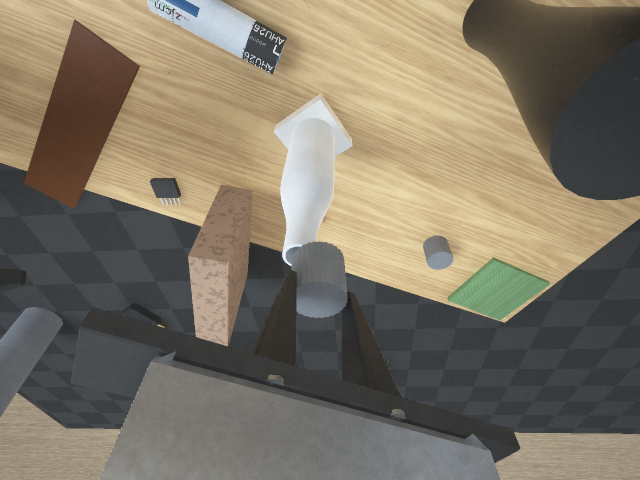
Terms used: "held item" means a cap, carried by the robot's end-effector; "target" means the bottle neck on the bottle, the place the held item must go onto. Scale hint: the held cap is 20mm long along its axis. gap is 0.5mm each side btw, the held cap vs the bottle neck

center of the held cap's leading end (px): [318, 260]
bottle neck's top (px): [298, 256]
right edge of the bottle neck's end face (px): [315, 258]
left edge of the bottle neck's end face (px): [282, 255]
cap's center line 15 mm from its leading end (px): [318, 289]
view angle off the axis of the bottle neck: 44°
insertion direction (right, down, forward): [0.04, -0.66, 0.75]
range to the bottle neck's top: 15.3 cm
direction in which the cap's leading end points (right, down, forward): [-0.01, -0.67, 0.74]
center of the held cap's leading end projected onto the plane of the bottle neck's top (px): [318, 247]
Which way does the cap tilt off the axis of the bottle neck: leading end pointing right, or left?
left
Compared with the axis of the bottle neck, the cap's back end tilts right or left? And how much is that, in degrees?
3° right
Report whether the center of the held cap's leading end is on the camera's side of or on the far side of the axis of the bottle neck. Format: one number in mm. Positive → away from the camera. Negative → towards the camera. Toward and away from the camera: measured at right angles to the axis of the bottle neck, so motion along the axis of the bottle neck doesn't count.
-6.2
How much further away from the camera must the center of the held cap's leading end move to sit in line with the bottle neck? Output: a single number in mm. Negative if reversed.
6.2
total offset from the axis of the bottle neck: 10.1 mm
